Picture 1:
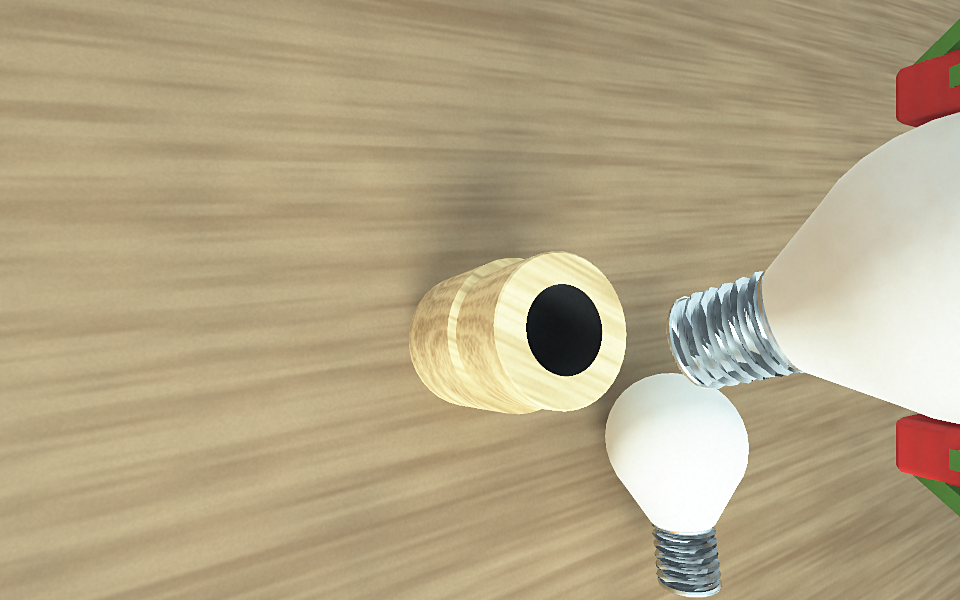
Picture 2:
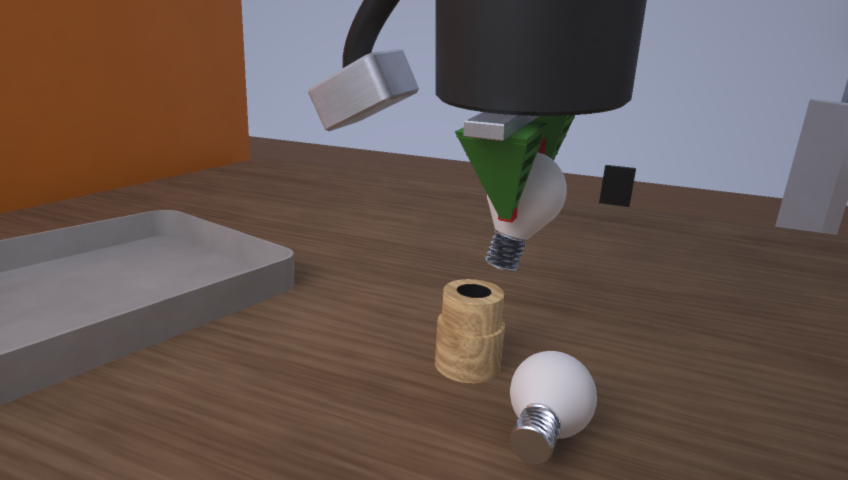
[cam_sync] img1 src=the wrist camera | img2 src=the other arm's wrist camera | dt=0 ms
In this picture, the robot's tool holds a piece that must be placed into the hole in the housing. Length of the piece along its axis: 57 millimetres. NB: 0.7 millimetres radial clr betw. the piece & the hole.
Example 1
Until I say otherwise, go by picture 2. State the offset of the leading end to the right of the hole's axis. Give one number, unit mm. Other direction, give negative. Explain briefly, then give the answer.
Leading end at [500, 265], hole at [473, 290]
Gap along the axis ≈ 18.5 mm
Pushed straight in, it lands at [497, 299]
Its miss has a component of 23.9 px right
Scale that way ≈ 1.96 px/mm
Offset = 23.9 / 1.96 = 12.2 mm
Answer: 12.2

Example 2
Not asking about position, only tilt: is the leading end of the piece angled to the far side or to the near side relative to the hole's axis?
near side

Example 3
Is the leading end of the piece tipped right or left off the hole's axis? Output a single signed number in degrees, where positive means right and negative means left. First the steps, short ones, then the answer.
Leading end at [500, 265]
50 mm back along its center line: [533, 168]
If it were straight, that would be at [510, 165]
The difference has a component of 23.4 px right
At about 2.16 px/mm, that's 23.4 / 2.16 = 10.8 mm
Its tail end leans asin(10.8 / 50) = 12° that way, so its leading end points left
Answer: -12

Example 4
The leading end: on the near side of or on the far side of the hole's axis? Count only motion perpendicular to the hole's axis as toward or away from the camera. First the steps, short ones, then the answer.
Picture 2: leading end at [500, 265], hole at [473, 290]
Picture 1: leading end at [694, 343], hole at [565, 329]
Let g be the gap along the axis, d the offset away from picture 2's camera, and s the offset to the right in picture 2
s ≈ 12.2 mm
In picture 2 it looks 13.5 mm out along the axis: 0.92 g + 0.4 d - 0.01 s = 13.5
In picture 1 it looks 4.8 mm across the axis (down is positive): -0.96 d - 0.26 s = 4.8
Solving: g = 18.4 mm, d = -8.3 mm
Answer: near side
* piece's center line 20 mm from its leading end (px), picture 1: [814, 312]
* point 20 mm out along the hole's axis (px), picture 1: [637, 322]
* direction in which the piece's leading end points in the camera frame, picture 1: [-0.57, 0.29, 0.77]
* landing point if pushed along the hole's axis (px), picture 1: [622, 346]

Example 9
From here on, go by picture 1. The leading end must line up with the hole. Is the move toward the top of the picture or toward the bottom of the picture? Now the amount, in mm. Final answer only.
up, 4.3 mm

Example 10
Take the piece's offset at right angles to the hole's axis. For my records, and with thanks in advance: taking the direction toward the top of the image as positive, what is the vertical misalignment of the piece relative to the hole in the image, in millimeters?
-4.3 mm
